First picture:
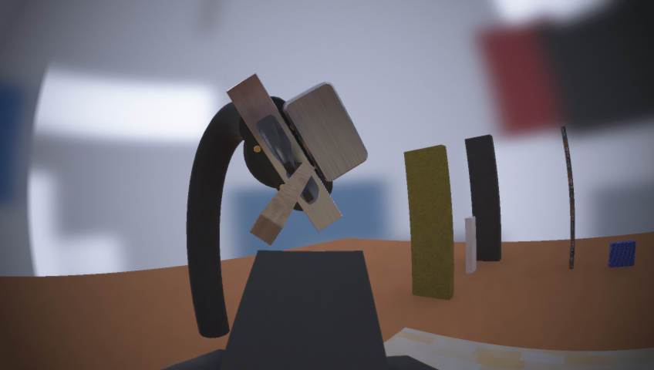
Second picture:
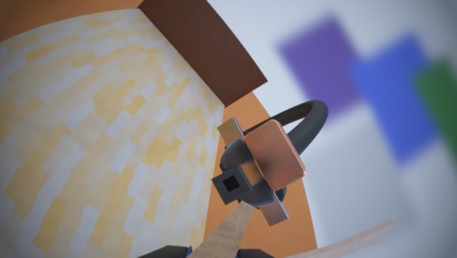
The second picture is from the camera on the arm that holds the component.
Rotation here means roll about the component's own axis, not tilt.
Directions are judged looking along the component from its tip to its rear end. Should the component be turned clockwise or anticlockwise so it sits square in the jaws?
clockwise
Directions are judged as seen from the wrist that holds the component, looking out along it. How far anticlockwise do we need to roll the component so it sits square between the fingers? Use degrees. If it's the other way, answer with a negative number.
+28
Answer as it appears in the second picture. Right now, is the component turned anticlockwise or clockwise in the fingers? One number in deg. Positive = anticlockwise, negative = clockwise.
-28
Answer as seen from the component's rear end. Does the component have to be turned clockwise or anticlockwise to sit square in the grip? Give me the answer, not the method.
anticlockwise
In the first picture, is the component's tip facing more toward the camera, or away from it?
toward
